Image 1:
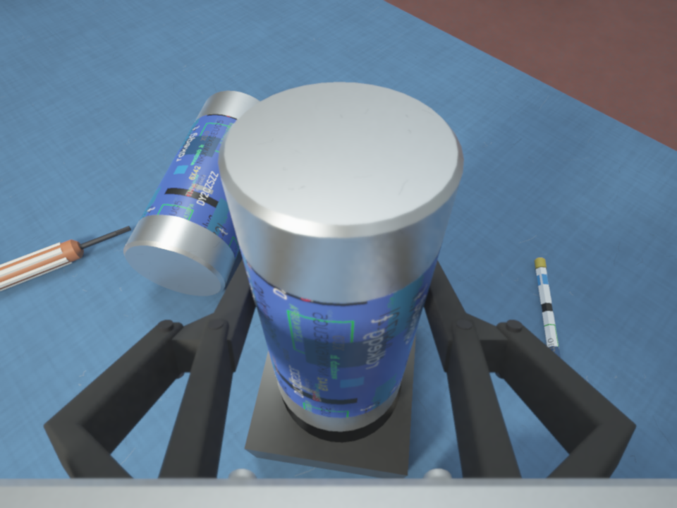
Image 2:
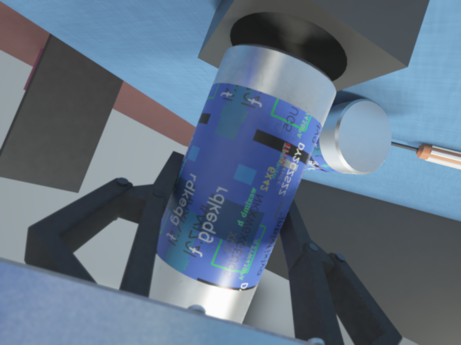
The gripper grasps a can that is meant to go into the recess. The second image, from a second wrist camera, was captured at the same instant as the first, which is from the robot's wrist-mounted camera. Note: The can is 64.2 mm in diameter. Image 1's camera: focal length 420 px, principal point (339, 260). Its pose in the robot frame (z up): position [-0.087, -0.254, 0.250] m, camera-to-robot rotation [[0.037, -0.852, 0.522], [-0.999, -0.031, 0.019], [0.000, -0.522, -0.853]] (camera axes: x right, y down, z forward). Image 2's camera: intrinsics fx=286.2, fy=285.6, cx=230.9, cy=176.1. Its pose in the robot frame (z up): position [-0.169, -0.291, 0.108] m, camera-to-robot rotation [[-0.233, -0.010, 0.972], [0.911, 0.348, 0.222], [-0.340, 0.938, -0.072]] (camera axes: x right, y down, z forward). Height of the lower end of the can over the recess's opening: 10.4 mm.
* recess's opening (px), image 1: (340, 377)
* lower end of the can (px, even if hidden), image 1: (339, 368)
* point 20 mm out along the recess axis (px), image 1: (340, 365)
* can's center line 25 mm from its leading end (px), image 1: (339, 346)
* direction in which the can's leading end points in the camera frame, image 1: [0.00, 0.63, 0.78]
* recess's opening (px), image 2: (285, 55)
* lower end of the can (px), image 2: (279, 73)
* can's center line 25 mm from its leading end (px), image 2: (263, 116)
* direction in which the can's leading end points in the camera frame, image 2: [0.37, -0.93, -0.05]
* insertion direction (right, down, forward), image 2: [0.34, -0.94, 0.07]
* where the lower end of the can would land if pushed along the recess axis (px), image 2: (286, 56)
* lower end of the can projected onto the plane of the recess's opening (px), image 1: (339, 374)
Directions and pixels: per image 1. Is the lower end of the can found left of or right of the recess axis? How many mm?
0.8 mm left
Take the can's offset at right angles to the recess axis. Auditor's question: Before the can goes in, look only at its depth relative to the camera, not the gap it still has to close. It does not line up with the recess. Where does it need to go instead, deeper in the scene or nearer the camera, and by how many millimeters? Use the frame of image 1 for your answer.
Nearer the camera, 1.4 mm
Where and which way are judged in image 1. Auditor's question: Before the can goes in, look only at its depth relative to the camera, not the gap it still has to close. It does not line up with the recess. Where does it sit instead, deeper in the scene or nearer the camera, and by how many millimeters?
Deeper in the scene, 1.4 mm
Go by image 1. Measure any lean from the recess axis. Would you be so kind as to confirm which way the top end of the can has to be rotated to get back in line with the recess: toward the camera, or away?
Toward
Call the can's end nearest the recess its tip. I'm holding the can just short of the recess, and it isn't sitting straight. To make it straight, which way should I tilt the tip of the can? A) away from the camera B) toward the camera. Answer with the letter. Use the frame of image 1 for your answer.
A
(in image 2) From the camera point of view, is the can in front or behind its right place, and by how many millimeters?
Behind, 1.6 mm
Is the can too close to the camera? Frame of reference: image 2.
No.
